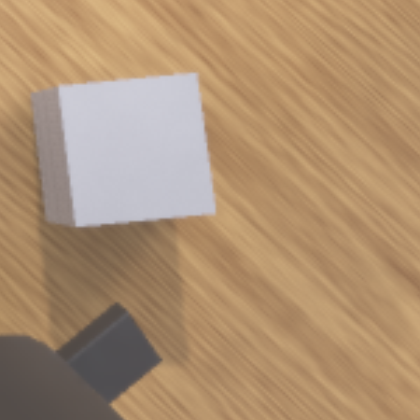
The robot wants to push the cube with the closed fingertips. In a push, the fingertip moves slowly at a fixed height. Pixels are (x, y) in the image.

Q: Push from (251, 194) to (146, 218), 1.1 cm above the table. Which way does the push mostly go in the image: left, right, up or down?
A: left

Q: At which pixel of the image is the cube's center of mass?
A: (118, 150)

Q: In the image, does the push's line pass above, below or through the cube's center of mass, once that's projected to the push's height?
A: Below it

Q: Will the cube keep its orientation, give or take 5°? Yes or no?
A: No
